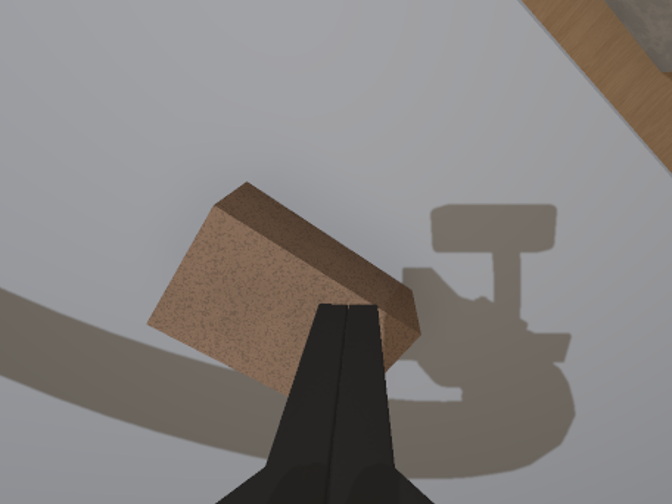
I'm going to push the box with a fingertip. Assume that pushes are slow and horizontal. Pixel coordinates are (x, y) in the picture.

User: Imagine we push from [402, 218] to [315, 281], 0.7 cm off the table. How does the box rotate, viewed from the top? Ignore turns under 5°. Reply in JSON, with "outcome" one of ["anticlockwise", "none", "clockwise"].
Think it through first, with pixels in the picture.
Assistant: In the picture, it goes mostly left.
The center of mass is at [293, 305]. Projected to the push's height, it's at [299, 291].
The push's line passes through the center of mass.
Pushing left, through the center of mass, slides it with almost no turn.
Answer: {"outcome": "none"}
